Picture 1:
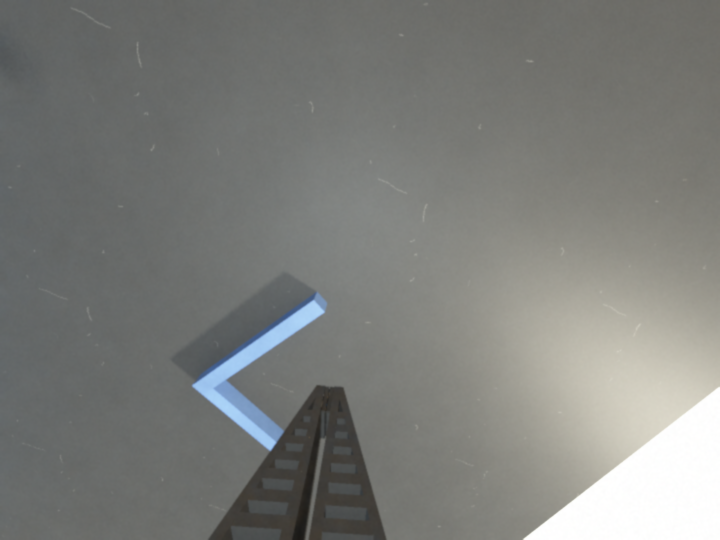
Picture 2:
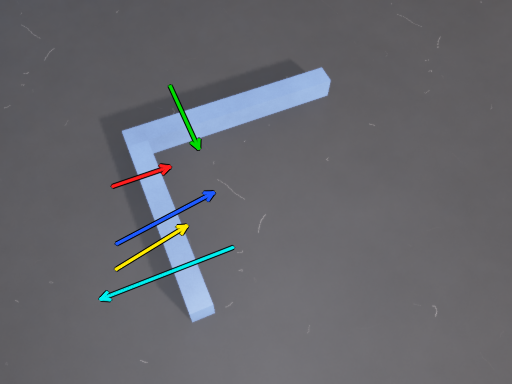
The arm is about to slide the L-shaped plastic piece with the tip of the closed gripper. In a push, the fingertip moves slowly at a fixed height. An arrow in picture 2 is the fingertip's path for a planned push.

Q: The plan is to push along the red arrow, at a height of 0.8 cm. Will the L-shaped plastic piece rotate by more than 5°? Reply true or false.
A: false
